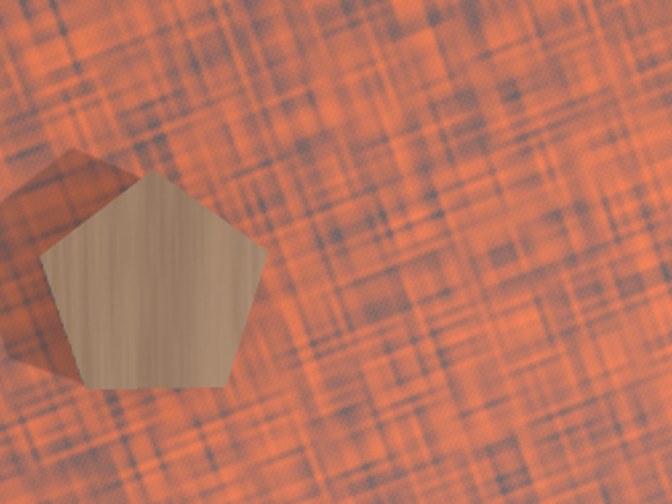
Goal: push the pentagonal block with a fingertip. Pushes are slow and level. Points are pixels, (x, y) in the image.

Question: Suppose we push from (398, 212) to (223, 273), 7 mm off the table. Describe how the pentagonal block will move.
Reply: It slides along with almost no turn.
